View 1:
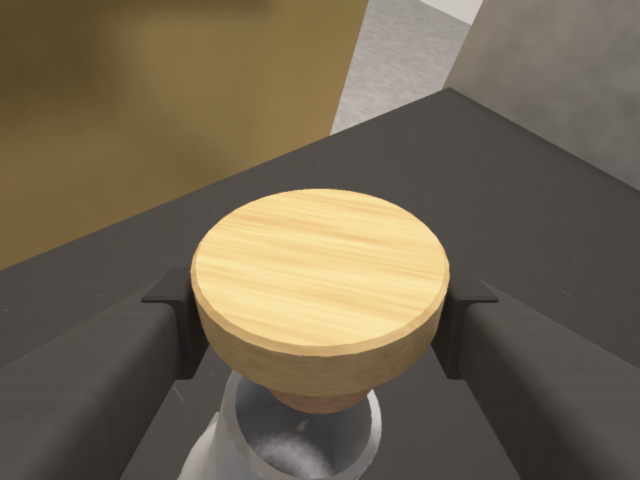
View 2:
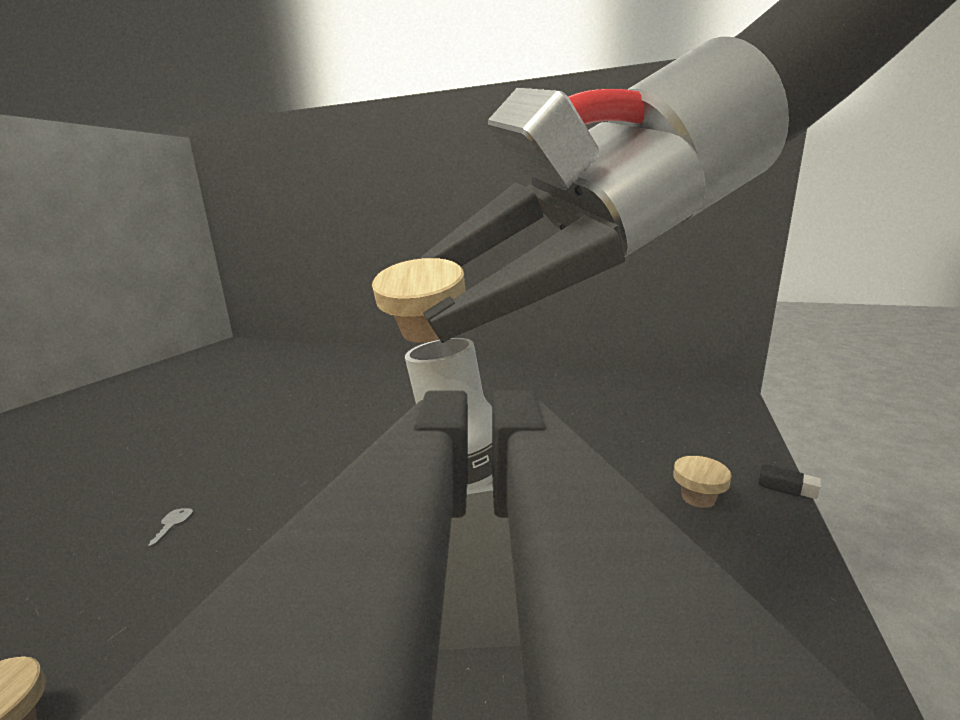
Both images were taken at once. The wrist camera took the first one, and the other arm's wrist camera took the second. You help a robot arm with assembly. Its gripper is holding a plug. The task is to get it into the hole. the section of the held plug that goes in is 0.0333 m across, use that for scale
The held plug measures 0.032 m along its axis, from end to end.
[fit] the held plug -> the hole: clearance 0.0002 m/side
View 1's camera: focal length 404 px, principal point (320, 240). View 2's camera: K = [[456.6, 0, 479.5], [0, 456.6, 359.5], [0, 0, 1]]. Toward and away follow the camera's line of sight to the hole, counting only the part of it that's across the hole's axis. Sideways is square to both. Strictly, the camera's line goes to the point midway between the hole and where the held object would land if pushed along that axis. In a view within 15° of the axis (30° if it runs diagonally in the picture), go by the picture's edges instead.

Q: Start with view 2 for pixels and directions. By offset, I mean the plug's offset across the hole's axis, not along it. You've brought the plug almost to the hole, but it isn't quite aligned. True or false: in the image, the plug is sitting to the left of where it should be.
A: True
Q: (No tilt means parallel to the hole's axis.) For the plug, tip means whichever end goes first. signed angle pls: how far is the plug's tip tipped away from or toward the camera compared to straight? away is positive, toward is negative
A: +15.8°
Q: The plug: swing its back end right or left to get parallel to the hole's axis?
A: left
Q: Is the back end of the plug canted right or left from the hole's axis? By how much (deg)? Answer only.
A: 2.0 deg right
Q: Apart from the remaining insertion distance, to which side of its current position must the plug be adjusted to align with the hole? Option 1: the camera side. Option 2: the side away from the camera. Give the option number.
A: 2
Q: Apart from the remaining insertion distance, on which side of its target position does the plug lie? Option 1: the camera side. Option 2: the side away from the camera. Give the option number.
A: 1
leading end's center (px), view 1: (320, 356)
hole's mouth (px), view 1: (305, 403)
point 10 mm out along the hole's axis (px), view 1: (317, 379)
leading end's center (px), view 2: (427, 328)
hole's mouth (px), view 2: (439, 348)
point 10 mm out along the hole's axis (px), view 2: (435, 331)
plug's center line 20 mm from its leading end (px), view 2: (421, 295)
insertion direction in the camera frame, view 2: [0.17, 0.93, 0.32]
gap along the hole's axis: 12.8 mm
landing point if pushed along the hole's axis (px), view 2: (432, 350)
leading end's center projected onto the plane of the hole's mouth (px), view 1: (305, 387)
